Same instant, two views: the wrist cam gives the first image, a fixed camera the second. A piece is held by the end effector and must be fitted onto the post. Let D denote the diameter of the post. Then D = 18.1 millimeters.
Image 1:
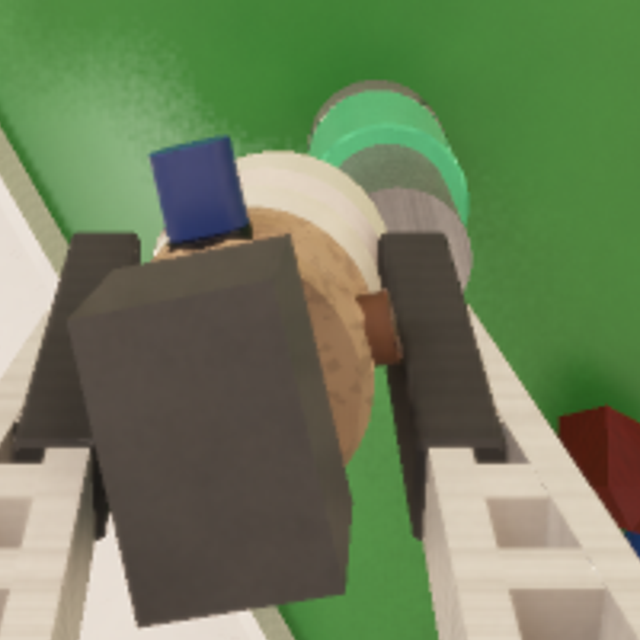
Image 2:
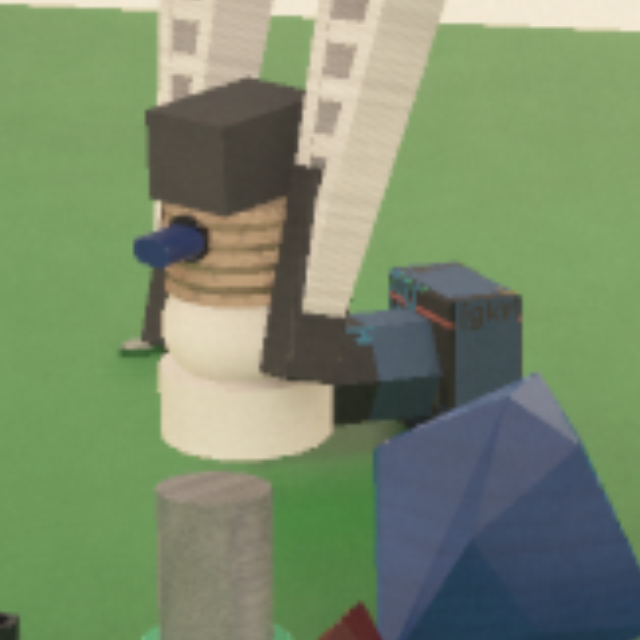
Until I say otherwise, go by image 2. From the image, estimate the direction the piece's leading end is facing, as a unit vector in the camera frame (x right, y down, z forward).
[0.00, 0.92, 0.39]
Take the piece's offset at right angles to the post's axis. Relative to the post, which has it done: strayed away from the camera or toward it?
toward
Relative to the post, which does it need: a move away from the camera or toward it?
away
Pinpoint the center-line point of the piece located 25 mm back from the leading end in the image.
(241, 274)
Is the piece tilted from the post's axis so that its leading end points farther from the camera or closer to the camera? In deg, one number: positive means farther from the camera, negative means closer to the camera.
5
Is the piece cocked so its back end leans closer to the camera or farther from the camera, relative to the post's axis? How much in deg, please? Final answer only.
5° closer
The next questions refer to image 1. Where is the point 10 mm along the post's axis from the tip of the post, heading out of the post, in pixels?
(404, 286)
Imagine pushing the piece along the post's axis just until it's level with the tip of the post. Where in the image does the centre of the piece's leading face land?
(283, 229)
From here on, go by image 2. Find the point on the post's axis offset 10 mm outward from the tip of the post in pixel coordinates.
(212, 425)
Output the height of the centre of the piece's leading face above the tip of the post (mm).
13
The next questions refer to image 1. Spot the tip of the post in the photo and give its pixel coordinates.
(399, 258)
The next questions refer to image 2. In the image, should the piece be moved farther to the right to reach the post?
No
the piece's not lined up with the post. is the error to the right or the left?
to the right
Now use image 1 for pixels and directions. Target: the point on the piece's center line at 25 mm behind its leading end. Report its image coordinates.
(252, 333)
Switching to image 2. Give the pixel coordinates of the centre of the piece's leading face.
(247, 431)
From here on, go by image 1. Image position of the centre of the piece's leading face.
(279, 263)
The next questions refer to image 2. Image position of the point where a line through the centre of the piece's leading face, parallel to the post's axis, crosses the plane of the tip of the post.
(248, 512)
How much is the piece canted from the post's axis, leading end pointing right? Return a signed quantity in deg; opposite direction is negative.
1
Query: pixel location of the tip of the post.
(213, 487)
